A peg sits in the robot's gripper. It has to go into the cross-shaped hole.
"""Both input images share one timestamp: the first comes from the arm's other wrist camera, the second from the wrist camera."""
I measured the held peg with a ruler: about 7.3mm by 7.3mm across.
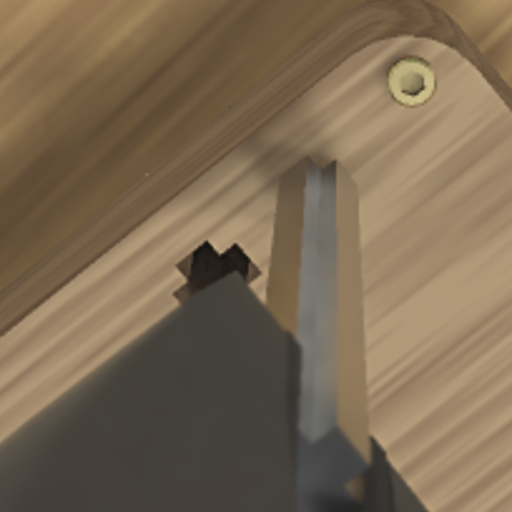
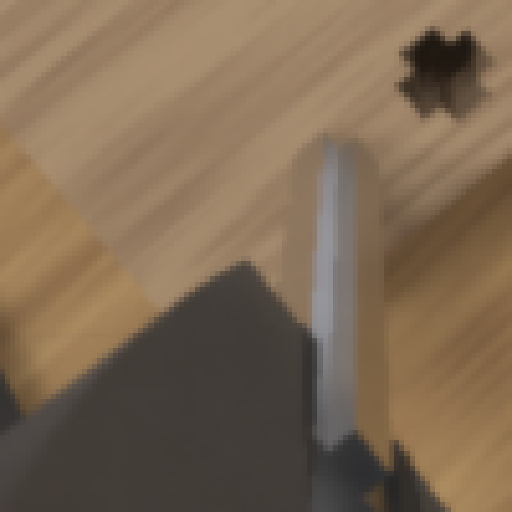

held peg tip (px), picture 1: (317, 194)
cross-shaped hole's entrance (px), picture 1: (217, 283)
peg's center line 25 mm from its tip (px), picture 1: (313, 281)
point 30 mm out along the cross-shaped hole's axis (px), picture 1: (196, 416)
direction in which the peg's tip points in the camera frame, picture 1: [-0.03, -0.08, 1.00]
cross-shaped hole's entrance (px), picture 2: (445, 74)
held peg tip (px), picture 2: (334, 174)
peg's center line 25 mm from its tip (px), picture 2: (330, 270)
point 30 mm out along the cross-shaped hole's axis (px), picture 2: (459, 165)
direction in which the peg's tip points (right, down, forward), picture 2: [-0.03, -0.08, 1.00]
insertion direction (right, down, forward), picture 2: [-0.01, -0.07, 1.00]
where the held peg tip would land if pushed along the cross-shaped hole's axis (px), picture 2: (334, 174)
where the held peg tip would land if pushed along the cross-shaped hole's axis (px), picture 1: (317, 193)
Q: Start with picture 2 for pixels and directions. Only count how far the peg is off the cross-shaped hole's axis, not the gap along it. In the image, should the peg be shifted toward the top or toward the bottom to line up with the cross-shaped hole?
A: Toward the top
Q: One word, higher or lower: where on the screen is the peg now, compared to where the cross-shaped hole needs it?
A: lower
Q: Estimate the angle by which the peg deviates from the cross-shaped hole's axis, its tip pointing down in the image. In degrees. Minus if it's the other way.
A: -0.9
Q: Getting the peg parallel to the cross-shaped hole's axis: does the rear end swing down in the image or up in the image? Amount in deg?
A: 0.9° up
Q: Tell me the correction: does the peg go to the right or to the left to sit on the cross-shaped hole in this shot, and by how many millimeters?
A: To the right, 10 millimeters
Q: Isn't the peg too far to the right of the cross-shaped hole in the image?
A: No
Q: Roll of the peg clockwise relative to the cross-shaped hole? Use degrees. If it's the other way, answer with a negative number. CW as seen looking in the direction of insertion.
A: 1.6
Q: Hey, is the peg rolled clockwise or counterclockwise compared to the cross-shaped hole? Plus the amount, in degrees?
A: 1.6° clockwise
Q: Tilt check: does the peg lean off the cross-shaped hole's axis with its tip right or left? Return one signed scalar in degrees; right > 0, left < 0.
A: -0.8
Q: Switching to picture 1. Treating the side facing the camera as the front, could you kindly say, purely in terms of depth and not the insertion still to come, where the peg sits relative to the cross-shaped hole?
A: In front of it
